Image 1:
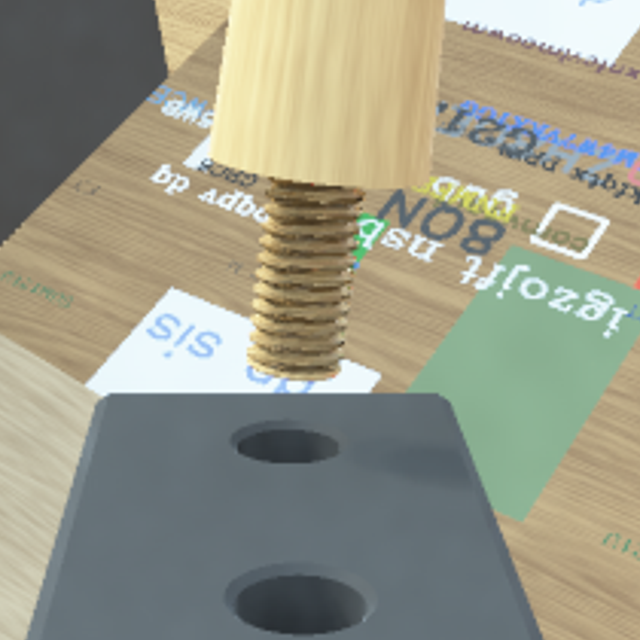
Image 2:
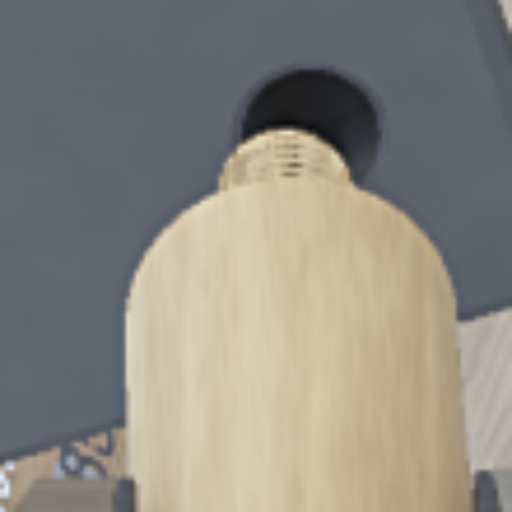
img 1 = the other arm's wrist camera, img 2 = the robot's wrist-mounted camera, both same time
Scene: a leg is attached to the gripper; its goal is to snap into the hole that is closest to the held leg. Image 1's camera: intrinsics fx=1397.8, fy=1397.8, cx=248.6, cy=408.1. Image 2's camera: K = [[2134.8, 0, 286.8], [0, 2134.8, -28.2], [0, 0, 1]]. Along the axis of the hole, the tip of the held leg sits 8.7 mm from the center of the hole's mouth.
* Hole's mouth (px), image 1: [289, 440]
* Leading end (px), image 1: [293, 367]
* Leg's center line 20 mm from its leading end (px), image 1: [318, 169]
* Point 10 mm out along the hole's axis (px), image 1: [290, 349]
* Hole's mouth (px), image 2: [310, 139]
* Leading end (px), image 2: [284, 189]
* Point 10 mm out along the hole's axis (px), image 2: [306, 184]
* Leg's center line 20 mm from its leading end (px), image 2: [291, 325]
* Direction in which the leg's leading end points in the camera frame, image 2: [-0.02, -0.34, 0.94]
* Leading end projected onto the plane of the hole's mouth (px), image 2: [289, 149]
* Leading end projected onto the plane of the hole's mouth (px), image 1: [292, 447]
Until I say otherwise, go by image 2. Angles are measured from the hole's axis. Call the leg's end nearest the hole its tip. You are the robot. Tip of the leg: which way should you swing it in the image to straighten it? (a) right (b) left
a
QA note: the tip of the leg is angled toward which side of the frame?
Left
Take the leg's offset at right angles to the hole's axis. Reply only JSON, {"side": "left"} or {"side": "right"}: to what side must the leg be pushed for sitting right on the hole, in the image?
{"side": "right"}
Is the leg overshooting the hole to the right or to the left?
left
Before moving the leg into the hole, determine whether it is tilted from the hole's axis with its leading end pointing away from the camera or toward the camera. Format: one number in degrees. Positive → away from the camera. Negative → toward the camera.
-5
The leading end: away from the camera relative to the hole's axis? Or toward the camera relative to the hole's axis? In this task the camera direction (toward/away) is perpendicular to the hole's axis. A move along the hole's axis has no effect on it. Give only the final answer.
Away
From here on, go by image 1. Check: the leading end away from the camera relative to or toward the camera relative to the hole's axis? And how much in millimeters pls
2 mm toward
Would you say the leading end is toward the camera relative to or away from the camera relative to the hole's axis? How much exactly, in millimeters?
2 mm toward
